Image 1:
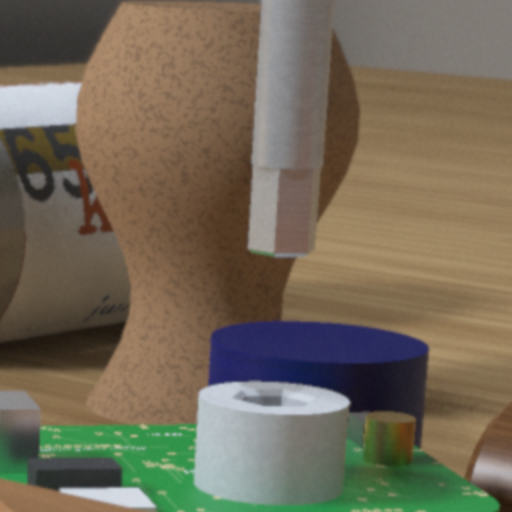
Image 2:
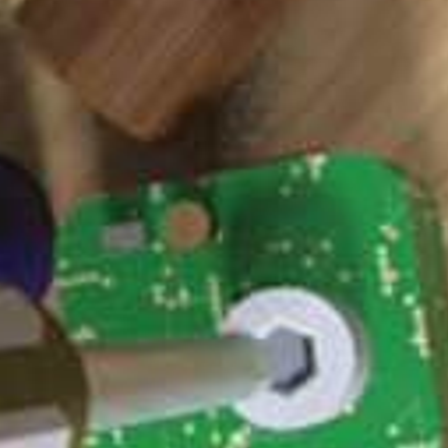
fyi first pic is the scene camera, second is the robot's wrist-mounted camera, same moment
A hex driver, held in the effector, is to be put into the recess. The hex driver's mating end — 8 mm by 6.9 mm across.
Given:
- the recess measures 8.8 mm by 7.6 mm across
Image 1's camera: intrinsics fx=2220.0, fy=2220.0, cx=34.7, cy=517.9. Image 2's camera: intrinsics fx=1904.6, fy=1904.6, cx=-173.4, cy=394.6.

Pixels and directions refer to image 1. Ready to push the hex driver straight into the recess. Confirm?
Yes. It's lined up and straight, so slide it straight in.
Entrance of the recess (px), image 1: (273, 397)
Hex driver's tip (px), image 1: (281, 252)
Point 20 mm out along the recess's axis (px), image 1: (285, 226)
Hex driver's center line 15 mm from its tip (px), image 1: (290, 120)
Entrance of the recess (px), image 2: (282, 358)
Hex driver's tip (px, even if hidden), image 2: (246, 365)
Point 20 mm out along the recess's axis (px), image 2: (240, 364)
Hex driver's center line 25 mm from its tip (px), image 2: (185, 373)
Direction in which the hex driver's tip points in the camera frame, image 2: [0.45, -0.05, 0.89]
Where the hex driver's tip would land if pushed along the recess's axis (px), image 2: (282, 360)
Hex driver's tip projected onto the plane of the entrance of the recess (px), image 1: (272, 397)
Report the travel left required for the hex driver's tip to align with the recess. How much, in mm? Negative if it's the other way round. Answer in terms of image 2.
0
